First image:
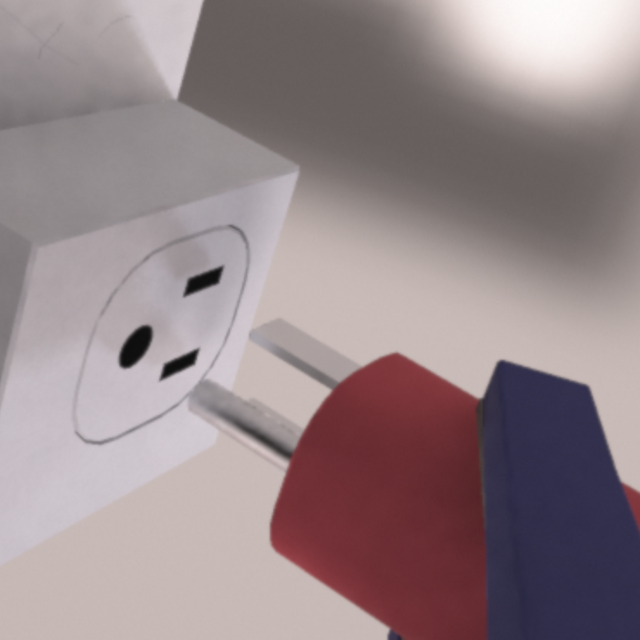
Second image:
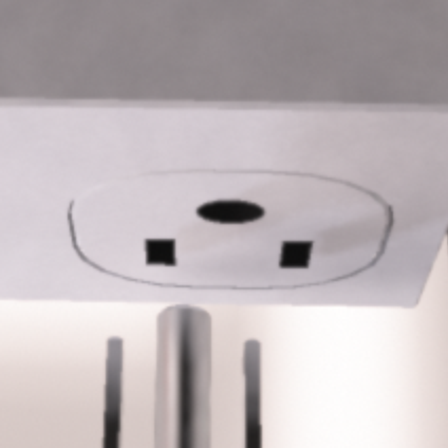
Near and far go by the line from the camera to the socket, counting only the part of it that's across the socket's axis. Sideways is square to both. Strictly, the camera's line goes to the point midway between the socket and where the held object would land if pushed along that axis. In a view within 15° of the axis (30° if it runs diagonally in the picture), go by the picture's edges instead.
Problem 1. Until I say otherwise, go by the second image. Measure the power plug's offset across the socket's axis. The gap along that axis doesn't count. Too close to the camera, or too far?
Too far.
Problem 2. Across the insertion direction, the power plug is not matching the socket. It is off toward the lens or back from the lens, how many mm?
Back from the lens, 4.3 mm.
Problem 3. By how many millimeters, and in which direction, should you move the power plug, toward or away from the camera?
4.3 mm toward the camera
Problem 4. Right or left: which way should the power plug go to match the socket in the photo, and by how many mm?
Right, 4.1 mm
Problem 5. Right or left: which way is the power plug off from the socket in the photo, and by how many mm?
Left, 4.1 mm
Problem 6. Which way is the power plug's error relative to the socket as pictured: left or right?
Left
